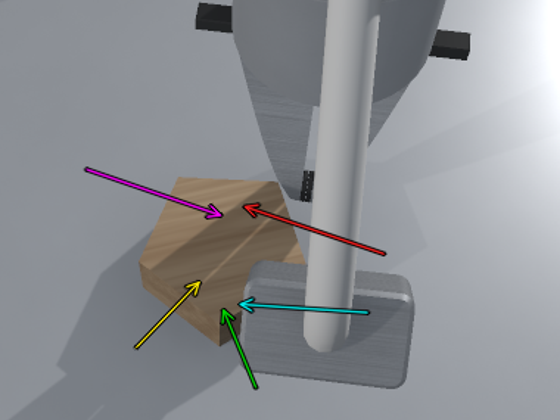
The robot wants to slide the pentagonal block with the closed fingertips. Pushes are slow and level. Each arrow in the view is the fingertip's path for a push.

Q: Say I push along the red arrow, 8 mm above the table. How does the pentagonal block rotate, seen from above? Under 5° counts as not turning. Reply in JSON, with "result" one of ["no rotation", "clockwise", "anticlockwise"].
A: {"result": "anticlockwise"}
